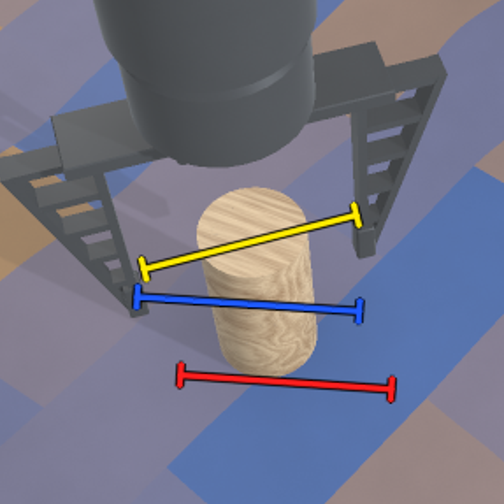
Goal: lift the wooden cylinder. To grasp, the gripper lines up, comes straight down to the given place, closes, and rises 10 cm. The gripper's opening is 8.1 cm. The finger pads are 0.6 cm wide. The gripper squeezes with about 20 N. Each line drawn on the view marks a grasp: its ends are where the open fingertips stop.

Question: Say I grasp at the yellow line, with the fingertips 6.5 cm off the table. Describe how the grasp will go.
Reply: It's held firmly, and lifts cleanly.
